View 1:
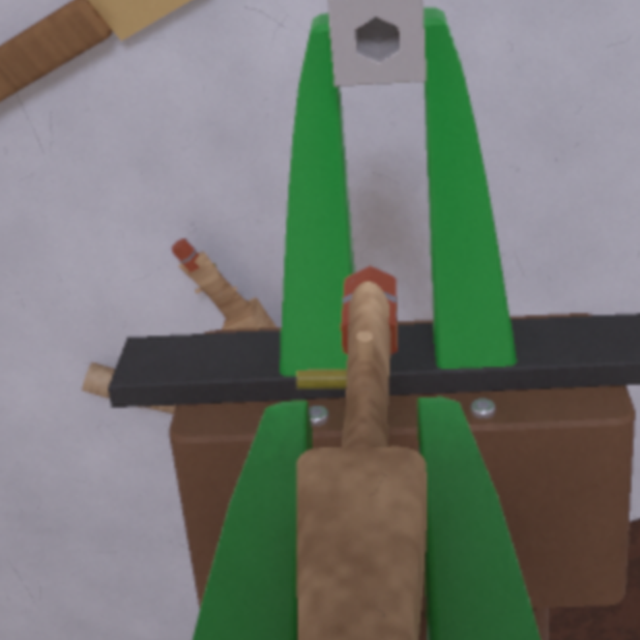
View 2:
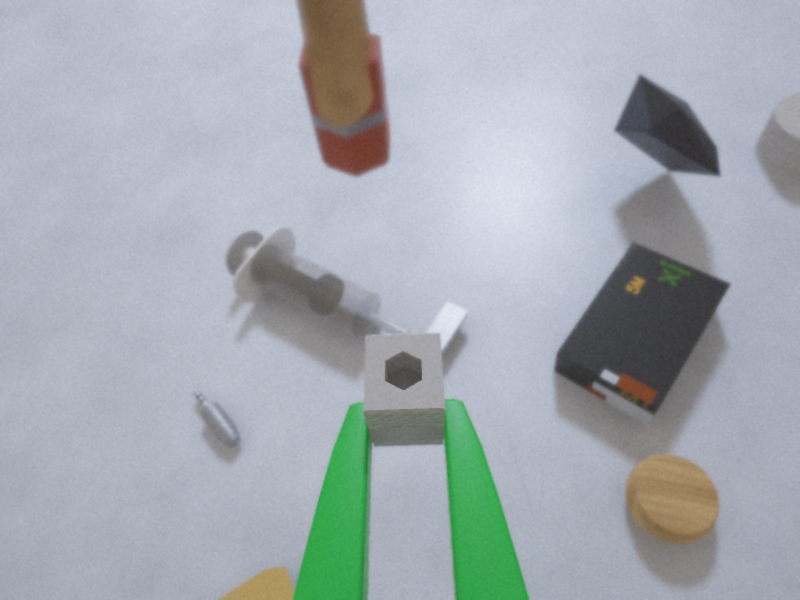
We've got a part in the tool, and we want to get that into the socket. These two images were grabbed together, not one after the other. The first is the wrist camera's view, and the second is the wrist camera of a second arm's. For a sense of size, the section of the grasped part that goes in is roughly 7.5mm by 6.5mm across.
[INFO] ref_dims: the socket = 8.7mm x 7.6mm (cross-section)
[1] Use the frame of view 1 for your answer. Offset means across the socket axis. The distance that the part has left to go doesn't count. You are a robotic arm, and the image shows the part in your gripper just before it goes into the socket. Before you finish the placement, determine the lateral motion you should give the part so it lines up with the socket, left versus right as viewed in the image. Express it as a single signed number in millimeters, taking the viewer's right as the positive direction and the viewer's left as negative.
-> +1 mm
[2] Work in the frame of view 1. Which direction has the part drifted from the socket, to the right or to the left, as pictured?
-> It has drifted to the left.
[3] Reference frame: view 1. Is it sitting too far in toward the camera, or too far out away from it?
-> Too far out away from it
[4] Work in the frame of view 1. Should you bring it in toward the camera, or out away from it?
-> In toward the camera
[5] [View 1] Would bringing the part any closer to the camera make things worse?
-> No
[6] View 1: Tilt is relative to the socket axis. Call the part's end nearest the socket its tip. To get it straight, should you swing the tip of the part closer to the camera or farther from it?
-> closer
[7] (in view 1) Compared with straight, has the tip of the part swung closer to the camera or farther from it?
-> farther
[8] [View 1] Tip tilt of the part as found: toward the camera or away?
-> As found, the tip is tilted 3° away from the camera.
